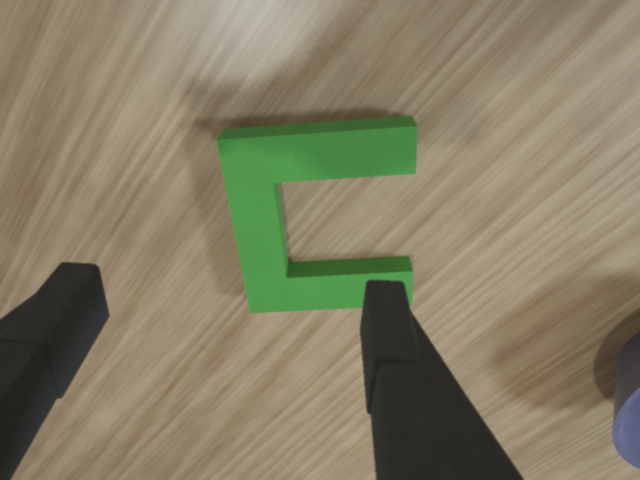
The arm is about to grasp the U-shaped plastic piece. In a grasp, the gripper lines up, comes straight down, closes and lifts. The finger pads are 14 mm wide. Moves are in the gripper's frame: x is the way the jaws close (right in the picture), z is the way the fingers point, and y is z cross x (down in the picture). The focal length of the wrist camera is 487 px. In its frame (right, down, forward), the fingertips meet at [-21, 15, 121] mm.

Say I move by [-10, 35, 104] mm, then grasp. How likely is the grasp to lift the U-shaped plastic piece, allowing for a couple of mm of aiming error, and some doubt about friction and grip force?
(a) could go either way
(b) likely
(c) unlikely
b
